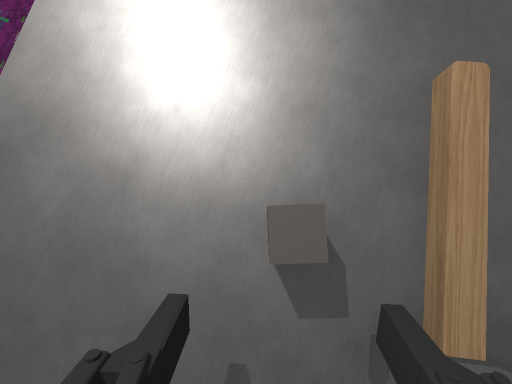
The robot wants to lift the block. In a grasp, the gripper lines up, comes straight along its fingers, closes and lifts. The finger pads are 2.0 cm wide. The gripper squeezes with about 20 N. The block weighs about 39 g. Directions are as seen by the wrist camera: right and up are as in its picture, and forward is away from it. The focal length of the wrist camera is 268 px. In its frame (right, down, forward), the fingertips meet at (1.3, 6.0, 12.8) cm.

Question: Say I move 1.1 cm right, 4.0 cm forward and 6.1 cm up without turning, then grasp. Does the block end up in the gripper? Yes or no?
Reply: Yes

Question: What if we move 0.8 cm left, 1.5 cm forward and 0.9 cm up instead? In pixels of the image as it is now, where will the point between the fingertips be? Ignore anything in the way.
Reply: (264, 287)

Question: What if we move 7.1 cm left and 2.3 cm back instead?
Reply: (106, 345)

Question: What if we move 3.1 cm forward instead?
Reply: (277, 293)
